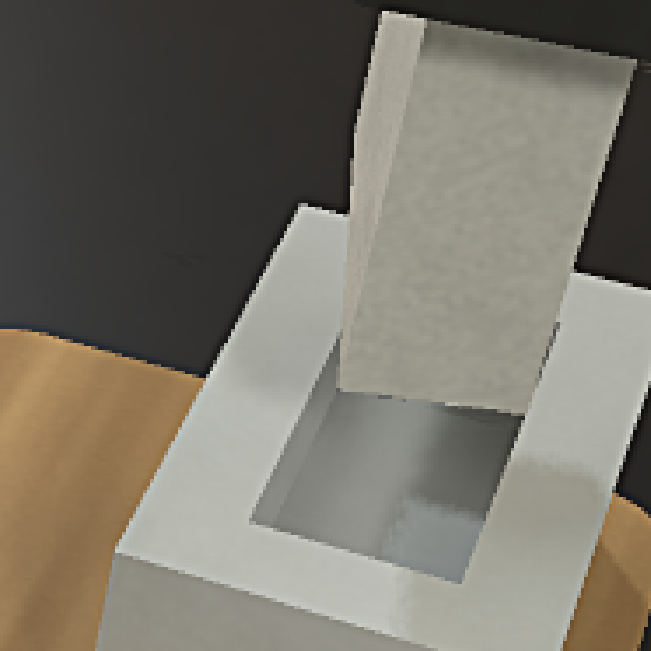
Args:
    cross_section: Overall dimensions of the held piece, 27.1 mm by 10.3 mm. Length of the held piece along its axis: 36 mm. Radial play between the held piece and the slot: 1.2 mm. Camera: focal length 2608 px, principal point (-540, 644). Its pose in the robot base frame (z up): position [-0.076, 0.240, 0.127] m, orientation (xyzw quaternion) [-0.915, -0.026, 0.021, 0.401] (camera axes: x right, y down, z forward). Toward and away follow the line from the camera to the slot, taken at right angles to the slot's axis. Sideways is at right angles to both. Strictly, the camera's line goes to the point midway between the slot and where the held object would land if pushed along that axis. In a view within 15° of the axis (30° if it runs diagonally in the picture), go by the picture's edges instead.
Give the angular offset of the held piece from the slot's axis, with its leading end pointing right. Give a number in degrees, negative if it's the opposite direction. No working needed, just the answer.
1
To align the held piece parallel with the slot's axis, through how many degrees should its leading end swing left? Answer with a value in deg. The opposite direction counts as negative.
1
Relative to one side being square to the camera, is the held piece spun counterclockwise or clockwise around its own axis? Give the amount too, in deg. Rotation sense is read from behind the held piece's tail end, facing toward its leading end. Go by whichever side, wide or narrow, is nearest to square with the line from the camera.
7° counterclockwise
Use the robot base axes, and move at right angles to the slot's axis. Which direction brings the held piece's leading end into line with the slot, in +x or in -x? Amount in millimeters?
1 mm +x
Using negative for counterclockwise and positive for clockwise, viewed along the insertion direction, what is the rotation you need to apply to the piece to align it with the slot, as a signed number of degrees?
+12°
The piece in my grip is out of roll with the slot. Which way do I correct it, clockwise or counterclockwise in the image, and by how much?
Clockwise, by 12°.
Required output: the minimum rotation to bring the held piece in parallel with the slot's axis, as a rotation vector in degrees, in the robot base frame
[-2, 1, 0]
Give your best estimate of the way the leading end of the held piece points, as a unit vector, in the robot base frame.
[0.02, 0.03, -1.00]
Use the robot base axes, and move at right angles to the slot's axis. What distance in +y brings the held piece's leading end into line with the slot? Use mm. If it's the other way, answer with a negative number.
0
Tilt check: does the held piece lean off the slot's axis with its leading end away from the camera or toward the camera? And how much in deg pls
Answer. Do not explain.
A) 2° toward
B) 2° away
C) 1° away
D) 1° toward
B
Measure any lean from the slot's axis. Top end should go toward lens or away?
away
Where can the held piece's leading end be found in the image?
(433, 270)
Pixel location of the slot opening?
(411, 417)
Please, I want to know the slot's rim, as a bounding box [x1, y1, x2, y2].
[247, 272, 561, 584]
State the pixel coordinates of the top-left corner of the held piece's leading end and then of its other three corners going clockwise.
(361, 142), (513, 159), (515, 414), (345, 391)
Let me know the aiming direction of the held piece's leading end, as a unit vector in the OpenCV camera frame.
[0.04, 0.72, 0.70]
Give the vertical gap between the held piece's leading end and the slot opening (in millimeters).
11
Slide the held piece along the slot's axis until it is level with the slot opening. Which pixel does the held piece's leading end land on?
(391, 417)
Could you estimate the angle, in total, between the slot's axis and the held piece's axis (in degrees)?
2
